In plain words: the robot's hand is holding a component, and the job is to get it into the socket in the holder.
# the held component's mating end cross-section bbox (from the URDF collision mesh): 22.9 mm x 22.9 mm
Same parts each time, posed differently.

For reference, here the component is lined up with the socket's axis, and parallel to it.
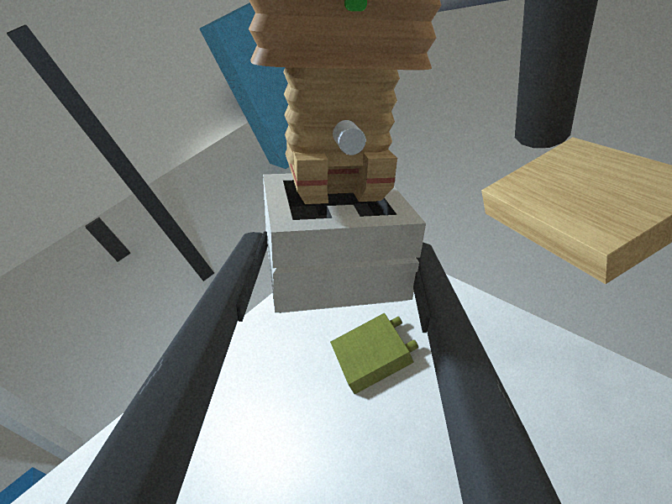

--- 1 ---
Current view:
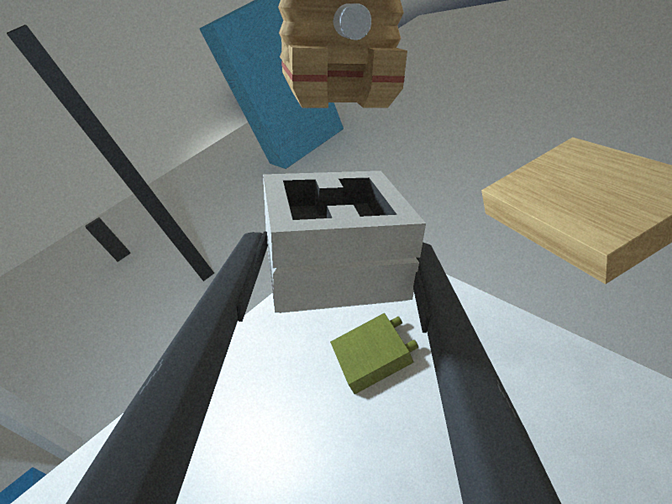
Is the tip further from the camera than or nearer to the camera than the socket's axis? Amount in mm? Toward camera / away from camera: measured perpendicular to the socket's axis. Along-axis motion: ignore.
Nearer, 0.2 mm
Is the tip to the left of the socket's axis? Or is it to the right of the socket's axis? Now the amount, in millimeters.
Left, 0.7 mm

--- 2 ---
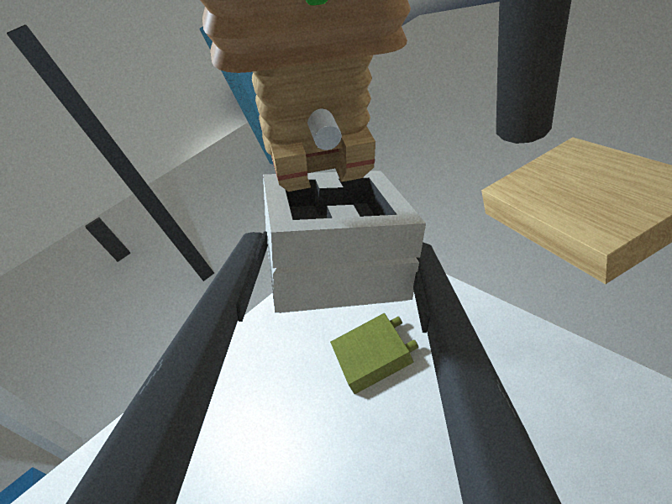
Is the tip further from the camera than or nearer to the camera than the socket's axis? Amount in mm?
Further, 3.3 mm
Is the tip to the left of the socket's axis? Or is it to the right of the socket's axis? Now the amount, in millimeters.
Left, 5.0 mm

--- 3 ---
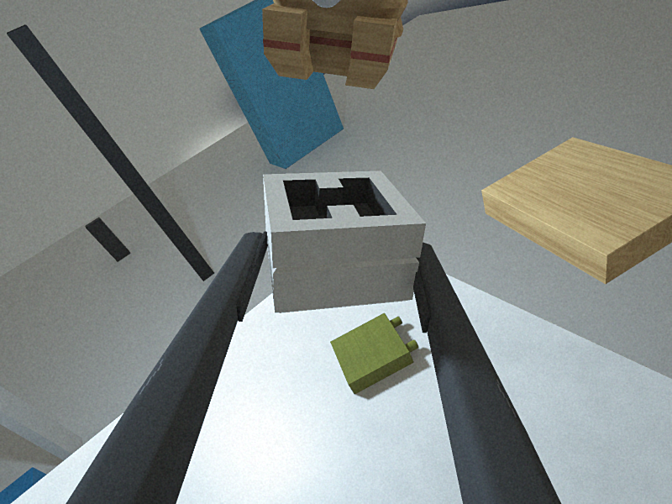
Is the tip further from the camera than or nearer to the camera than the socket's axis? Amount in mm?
Nearer, 6.3 mm
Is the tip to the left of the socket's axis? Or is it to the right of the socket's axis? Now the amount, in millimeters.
Left, 1.3 mm

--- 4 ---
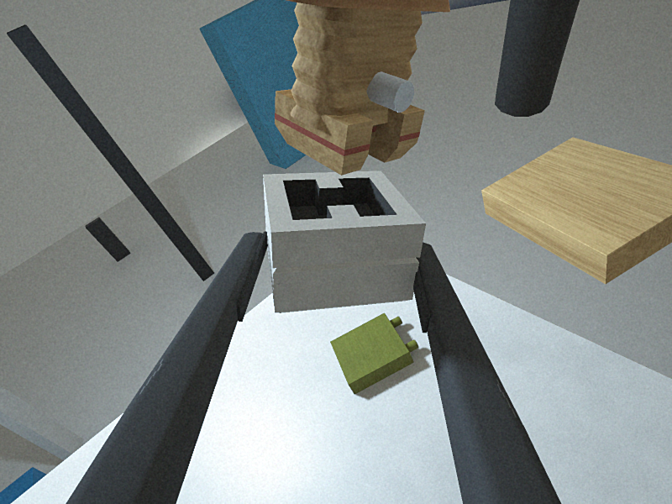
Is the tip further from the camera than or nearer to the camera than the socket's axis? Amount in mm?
Nearer, 6.4 mm
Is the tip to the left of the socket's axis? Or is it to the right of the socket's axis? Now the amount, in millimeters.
Right, 1.5 mm
